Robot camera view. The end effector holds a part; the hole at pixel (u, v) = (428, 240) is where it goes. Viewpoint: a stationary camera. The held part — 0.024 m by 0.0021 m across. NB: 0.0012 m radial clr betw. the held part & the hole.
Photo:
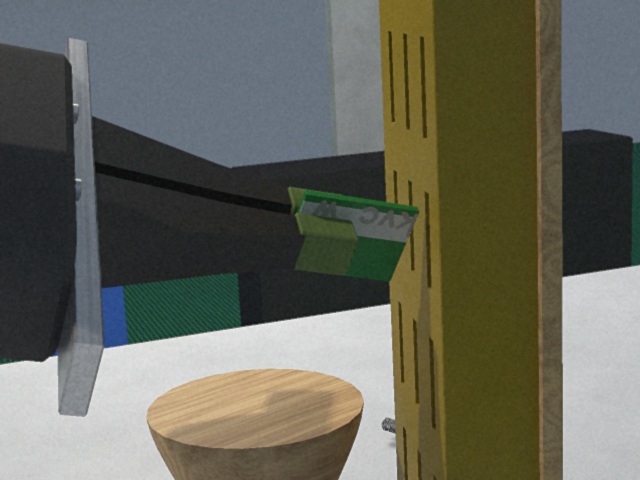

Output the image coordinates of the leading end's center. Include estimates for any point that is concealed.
(404, 244)
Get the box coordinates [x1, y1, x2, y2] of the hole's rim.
[424, 190, 431, 290]
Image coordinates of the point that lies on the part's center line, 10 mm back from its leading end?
(370, 240)
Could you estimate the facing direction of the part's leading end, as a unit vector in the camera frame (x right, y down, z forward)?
[0.94, 0.13, 0.32]
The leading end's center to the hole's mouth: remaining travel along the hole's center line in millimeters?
5 mm
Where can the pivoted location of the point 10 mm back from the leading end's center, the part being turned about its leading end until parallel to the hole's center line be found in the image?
(368, 248)
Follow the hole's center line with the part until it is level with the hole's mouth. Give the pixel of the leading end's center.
(422, 243)
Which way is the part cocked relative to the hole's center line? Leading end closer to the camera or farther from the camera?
farther
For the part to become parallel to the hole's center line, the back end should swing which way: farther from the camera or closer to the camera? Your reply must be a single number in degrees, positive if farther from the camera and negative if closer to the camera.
+10.8
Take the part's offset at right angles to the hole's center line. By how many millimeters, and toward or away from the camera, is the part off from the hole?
7 mm away from the camera.
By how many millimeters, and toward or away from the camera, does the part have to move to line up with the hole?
7 mm toward the camera.
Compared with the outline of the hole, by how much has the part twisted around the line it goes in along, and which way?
Clockwise, 24.4°.
